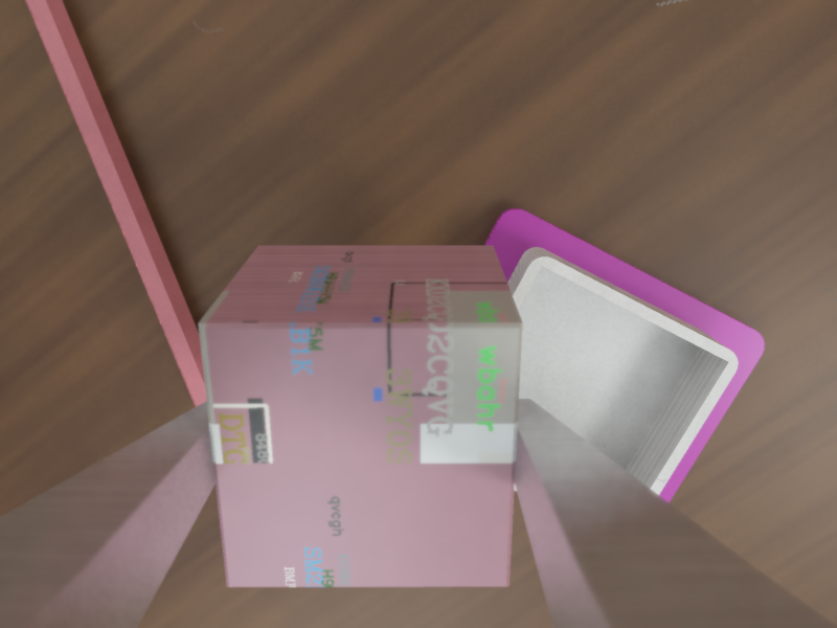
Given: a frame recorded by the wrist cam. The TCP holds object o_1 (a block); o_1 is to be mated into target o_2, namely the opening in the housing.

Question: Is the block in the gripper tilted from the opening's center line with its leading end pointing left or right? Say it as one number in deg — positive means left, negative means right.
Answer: 3

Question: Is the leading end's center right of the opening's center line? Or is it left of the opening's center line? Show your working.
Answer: Leading end at [378, 352], opening at [583, 403]
Gap along the axis ≈ 13.8 mm
Pushed straight in, it lands at [385, 336]
Its miss has a component of 191.9 px left
Scale that way ≈ 4.67 px/mm
Offset = 191.9 / 4.67 = 41.1 mm
Answer: Left

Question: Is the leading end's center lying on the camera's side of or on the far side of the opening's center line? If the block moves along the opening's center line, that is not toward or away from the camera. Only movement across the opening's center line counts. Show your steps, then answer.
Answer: Leading end at [378, 352], opening at [583, 403]
Gap along the axis ≈ 13.8 mm
Pushed straight in, it lands at [385, 336]
Its miss has a component of 80.2 px towards the camera
Scale that way ≈ 4.51 px/mm
Offset = 80.2 / 4.51 = 17.8 mm
Answer: Camera's side

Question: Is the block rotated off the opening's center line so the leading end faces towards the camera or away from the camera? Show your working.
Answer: Leading end at [378, 352]
30 mm back along its center line: [369, 426]
If it were straight, that would be at [355, 398]
The difference has a component of 30.0 px away from the camera
At about 6.09 px/mm, that's 30.0 / 6.09 = 4.9 mm
Its tail end leans asin(4.9 / 30) = 9° that way, so its leading end points towards the camera
Answer: Towards

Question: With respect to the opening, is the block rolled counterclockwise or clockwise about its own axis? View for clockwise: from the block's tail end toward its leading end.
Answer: Counterclockwise

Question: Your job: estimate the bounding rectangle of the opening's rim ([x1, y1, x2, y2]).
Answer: [444, 265, 728, 533]

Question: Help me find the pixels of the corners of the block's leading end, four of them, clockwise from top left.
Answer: [262, 247], [489, 247], [482, 447], [277, 447]

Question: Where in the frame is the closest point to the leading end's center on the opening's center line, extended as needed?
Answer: [594, 425]

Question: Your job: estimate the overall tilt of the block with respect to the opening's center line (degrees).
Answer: 10
